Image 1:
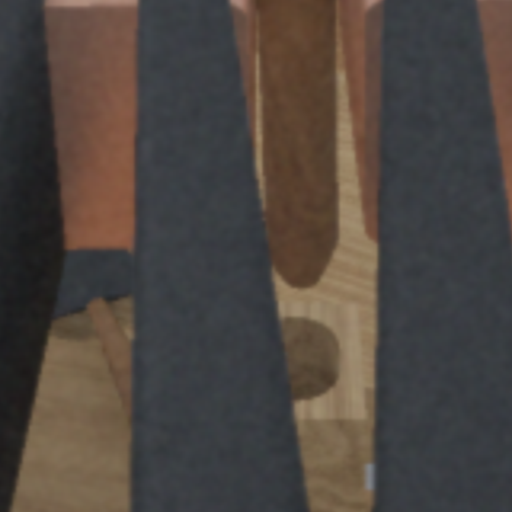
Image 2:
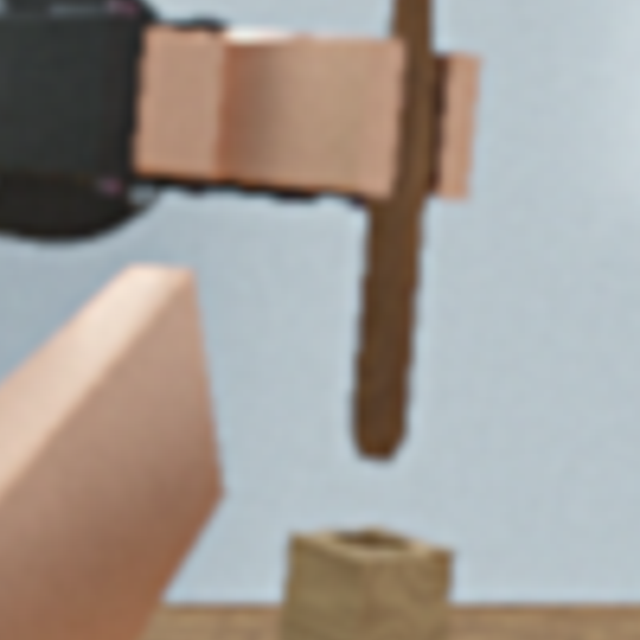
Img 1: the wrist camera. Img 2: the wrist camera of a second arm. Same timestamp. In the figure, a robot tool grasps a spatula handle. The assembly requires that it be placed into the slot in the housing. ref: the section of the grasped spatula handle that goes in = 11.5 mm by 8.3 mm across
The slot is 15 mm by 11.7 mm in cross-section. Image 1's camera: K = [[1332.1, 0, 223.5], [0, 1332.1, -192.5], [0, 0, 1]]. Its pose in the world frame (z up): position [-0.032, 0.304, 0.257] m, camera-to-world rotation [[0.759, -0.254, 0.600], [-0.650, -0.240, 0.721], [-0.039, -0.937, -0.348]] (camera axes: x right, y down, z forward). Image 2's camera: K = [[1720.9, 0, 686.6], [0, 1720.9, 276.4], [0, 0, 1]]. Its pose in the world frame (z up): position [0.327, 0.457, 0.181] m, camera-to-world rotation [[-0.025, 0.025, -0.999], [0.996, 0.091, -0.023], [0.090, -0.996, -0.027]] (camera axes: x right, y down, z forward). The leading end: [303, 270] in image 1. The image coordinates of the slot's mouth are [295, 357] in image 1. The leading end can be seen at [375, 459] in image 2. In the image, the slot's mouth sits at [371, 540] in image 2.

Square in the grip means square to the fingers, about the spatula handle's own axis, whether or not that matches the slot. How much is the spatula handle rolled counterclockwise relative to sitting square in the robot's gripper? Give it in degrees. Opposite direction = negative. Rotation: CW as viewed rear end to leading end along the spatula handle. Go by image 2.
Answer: -18

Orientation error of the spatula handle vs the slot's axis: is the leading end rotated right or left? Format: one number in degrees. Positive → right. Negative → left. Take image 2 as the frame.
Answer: 0

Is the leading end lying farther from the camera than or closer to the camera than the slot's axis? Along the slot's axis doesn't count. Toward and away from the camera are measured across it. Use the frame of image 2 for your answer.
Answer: closer

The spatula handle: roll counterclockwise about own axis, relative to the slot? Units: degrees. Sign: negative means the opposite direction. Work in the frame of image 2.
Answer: -17
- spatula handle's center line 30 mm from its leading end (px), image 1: [298, 67]
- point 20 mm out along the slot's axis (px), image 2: [382, 412]
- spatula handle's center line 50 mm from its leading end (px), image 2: [402, 136]
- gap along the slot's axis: 12.9 mm
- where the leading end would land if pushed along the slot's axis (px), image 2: [368, 542]
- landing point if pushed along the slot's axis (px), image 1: [305, 350]

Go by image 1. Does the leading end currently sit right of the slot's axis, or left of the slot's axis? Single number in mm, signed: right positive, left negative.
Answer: 1.4

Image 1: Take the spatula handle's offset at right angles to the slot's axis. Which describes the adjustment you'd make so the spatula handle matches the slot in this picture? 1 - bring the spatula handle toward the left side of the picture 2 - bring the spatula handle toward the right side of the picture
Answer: 1
